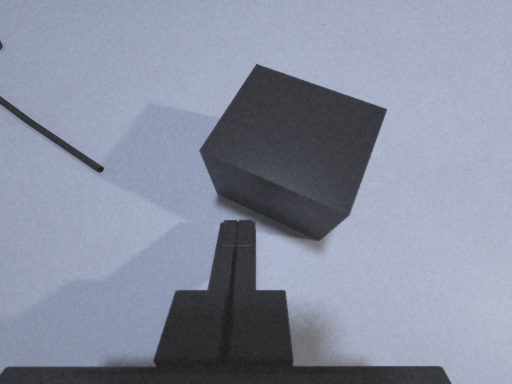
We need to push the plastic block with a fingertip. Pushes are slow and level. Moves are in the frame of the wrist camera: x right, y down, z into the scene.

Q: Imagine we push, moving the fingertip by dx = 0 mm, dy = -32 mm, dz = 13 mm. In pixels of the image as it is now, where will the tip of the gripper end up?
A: [241, 175]

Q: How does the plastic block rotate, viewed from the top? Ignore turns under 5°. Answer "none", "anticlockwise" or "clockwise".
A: clockwise
